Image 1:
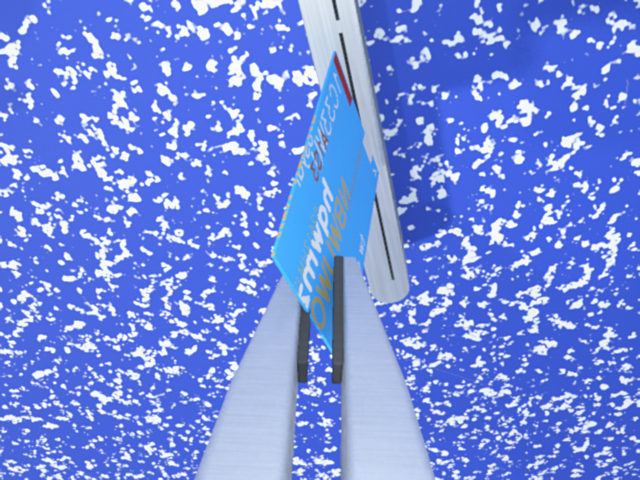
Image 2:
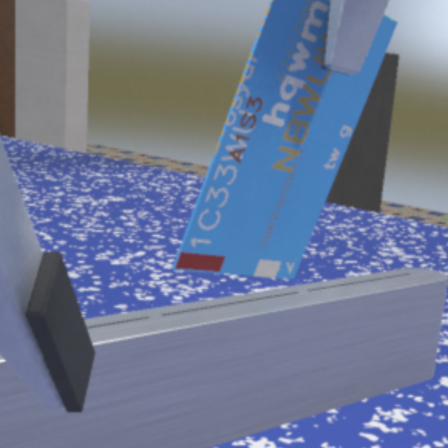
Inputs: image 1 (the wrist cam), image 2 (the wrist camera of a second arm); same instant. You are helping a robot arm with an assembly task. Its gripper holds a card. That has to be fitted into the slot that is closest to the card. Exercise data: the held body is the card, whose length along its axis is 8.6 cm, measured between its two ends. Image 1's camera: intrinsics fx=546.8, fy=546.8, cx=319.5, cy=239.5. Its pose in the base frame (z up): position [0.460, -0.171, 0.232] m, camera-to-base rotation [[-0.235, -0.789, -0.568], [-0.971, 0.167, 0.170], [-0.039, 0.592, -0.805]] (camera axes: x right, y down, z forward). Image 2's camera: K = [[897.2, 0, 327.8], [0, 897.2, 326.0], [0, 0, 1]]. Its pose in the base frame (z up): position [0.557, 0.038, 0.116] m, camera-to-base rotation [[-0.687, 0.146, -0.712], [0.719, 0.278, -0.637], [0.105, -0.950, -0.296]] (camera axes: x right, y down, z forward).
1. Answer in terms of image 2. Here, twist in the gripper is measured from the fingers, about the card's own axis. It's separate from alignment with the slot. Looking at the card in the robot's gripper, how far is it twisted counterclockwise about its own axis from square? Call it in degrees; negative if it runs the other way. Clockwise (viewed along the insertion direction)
21
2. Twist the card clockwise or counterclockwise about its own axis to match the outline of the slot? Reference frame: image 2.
clockwise
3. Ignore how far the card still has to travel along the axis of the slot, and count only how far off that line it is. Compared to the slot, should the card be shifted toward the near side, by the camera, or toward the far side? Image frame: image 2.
Toward the near side, 0.8 mm.
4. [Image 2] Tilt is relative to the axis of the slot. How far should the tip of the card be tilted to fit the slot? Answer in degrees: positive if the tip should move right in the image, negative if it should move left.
+16°
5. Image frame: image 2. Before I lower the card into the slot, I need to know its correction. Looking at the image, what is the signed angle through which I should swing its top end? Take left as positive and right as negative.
16°
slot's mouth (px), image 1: (356, 106)
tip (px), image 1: (358, 117)
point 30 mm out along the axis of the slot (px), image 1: (357, 143)
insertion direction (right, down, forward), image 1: [0.04, -0.59, 0.81]
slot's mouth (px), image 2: (234, 302)
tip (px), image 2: (237, 274)
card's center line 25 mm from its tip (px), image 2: (267, 198)
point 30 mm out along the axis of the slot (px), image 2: (242, 205)
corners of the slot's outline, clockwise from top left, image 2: (162, 314), (294, 292), (297, 293), (165, 315)
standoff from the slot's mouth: 8.6 mm
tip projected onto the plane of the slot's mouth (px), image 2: (235, 302)
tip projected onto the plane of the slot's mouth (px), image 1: (358, 107)
